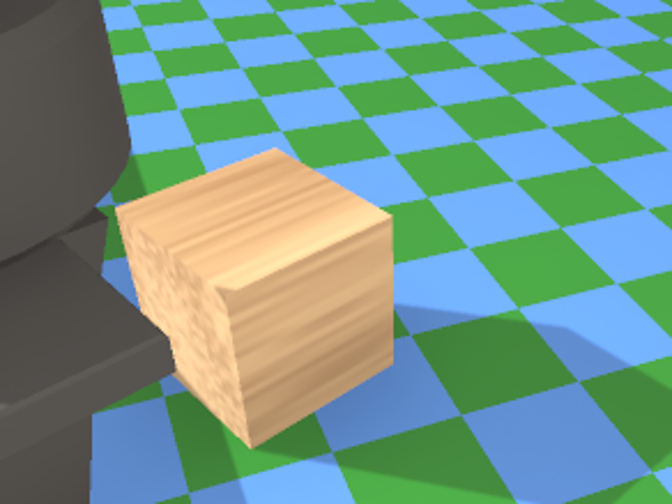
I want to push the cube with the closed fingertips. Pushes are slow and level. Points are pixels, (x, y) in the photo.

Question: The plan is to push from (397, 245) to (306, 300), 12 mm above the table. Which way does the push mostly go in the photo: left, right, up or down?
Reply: left

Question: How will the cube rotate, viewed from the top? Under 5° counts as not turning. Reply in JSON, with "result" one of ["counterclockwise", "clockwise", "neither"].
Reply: {"result": "neither"}
